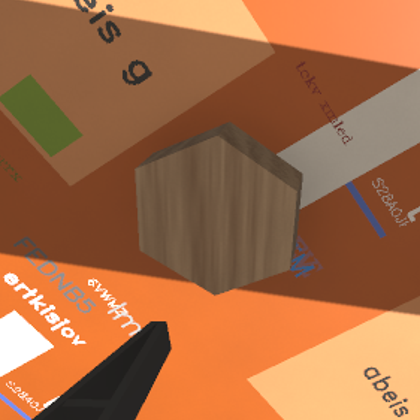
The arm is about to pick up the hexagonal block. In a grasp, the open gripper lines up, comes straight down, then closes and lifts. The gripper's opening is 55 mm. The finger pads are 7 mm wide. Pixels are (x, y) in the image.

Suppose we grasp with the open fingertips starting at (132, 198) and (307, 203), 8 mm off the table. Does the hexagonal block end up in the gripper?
Yes.
